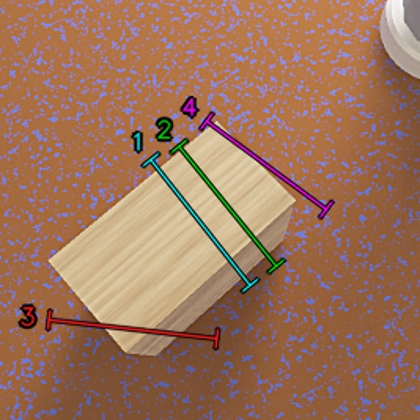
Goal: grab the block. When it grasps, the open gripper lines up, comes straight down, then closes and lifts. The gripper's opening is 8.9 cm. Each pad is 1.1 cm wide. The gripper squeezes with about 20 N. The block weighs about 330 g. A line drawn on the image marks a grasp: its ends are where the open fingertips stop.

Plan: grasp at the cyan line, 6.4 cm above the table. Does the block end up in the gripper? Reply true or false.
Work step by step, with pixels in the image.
Open fingertips: (150, 159) and (250, 285)
Way in: clear.
The fingers overlap it by 1.8 cm from their tips.
Width at the pads: 6.0 cm
Once gripped, the pads press on it about 5° from head-on.
Weight: about 330 g
Center of mass: (183, 248), 1.5 cm horizontally from the middle of where it's gripped
The pads can hold that.
Answer: true
